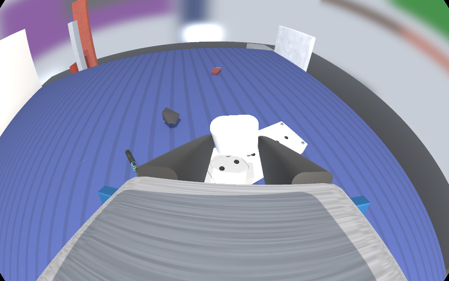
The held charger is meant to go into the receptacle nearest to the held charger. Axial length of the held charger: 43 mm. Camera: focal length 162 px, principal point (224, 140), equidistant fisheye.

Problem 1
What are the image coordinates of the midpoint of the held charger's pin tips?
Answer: (238, 155)

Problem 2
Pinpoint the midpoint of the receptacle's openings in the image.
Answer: (229, 165)

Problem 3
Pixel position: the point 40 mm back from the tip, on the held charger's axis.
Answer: (234, 126)

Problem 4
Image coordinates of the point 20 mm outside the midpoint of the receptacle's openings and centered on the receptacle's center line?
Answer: (231, 153)

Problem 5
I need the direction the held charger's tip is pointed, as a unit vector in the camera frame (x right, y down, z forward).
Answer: [0.14, 0.59, 0.79]

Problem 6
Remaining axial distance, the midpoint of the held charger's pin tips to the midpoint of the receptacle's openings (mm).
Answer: 28.3 mm

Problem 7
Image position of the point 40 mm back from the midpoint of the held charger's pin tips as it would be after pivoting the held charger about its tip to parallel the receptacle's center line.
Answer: (244, 121)

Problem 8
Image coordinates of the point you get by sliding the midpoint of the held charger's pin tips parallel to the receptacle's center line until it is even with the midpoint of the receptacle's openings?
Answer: (234, 172)

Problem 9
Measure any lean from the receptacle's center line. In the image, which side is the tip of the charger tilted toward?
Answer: Right

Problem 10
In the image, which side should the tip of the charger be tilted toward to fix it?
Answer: Left

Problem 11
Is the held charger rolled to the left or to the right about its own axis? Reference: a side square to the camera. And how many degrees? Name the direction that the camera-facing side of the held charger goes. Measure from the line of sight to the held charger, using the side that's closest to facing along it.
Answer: left, 8 degrees

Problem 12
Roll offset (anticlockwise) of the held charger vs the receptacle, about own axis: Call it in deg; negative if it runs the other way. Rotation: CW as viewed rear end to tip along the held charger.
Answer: -35

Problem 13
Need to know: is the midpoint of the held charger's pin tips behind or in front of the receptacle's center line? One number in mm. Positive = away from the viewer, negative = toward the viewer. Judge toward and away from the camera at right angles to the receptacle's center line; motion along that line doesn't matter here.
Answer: -7.9

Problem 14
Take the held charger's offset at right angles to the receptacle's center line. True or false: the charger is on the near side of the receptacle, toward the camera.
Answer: True

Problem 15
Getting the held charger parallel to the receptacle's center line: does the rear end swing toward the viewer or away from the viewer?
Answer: away

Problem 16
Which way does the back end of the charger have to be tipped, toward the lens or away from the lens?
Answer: Away from the lens
